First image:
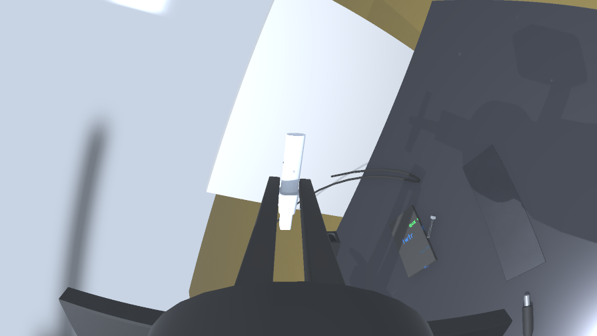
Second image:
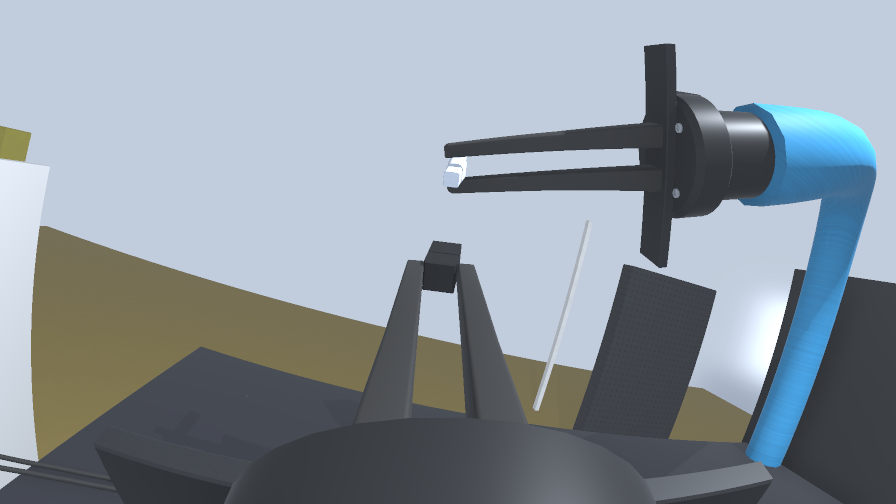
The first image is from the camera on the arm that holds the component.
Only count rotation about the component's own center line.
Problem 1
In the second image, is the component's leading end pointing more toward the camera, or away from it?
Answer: toward
